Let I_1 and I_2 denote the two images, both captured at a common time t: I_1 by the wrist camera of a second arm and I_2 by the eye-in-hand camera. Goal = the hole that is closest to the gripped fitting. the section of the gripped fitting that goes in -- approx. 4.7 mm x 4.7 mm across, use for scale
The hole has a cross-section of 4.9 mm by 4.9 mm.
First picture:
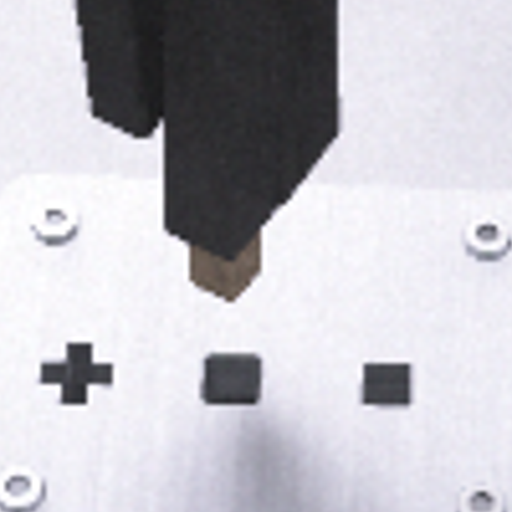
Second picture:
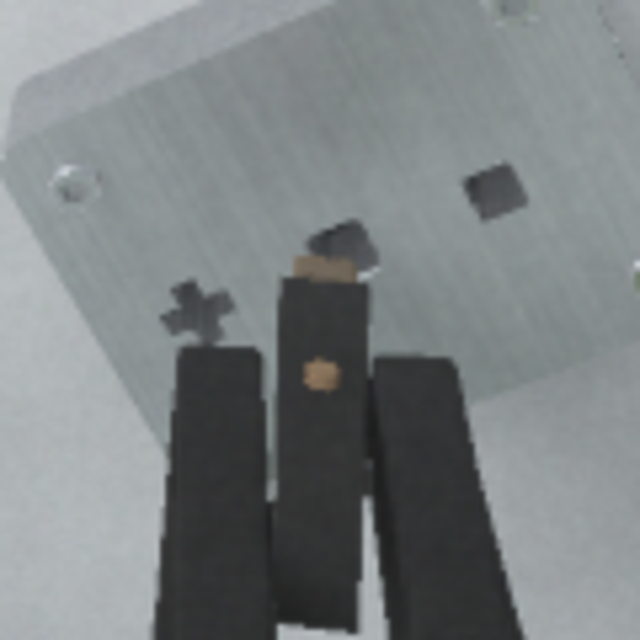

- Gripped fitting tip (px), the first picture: [226, 279]
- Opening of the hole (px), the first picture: [231, 378]
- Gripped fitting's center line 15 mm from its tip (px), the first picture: [220, 150]
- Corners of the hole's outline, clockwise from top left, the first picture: [205, 353], [262, 355], [258, 404], [201, 402]
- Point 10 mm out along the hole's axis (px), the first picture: [226, 316]
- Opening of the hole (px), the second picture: [344, 253]
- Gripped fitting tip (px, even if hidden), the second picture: [324, 283]
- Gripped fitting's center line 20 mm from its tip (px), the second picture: [320, 427]
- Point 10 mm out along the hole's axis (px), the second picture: [354, 332]
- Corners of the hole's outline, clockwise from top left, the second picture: [303, 241], [358, 218], [384, 266], [330, 288]
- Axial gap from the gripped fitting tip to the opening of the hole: 9.1 mm
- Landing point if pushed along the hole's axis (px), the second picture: [316, 214]
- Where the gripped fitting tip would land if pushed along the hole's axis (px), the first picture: [230, 336]
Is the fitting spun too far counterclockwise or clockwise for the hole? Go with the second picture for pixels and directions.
Clockwise
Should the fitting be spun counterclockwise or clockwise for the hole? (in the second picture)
Counterclockwise
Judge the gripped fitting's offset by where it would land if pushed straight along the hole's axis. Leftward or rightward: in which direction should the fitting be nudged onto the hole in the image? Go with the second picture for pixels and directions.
Rightward
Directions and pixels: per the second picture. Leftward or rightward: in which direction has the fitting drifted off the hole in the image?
Leftward
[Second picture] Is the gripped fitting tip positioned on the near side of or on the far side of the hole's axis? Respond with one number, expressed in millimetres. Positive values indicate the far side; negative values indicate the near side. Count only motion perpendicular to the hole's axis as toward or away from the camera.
-3.8
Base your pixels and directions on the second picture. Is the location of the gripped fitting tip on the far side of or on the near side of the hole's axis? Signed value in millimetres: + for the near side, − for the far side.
3.8
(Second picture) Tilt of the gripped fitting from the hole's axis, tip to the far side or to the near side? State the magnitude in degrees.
10° to the far side
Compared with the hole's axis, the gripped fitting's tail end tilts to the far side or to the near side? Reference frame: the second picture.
Near side
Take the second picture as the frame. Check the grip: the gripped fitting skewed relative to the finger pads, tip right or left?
Right
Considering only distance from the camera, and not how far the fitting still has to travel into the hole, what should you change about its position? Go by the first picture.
Move it closer to the camera
